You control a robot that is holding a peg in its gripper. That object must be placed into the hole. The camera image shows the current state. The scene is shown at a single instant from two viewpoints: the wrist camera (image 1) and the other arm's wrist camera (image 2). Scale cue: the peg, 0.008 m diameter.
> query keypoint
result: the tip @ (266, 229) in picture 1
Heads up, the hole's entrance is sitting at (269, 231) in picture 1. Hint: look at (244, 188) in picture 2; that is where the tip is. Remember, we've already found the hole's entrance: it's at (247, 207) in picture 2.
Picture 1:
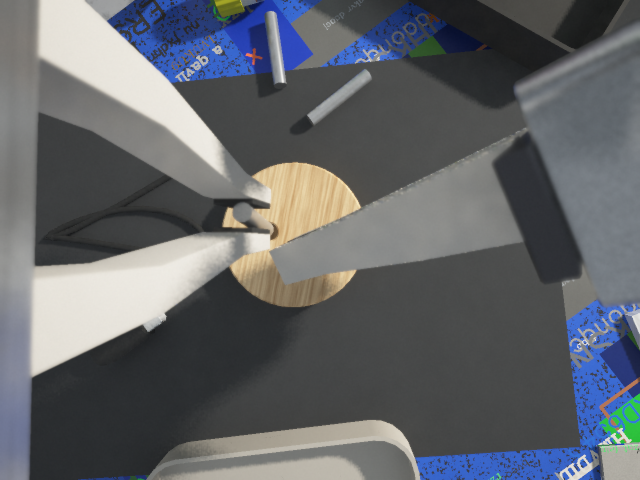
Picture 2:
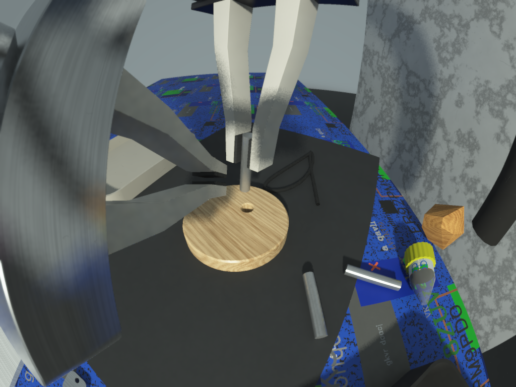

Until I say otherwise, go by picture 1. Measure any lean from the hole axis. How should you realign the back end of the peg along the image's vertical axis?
Tilt it down

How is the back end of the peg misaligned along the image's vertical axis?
Tilted up

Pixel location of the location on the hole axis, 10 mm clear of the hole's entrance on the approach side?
(265, 230)

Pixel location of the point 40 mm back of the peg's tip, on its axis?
(245, 214)

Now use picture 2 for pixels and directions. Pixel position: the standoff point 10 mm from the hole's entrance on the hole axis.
(247, 198)

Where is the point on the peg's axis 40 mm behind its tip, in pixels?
(248, 142)

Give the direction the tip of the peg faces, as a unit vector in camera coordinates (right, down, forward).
[-0.09, 0.75, 0.66]

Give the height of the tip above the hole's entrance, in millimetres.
21.2 mm

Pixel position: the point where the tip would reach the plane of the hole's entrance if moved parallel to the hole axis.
(245, 209)

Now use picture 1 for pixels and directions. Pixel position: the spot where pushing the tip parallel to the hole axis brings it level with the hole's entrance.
(273, 232)

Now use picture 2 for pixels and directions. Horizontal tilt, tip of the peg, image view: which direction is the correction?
Right

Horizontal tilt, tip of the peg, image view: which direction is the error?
Left
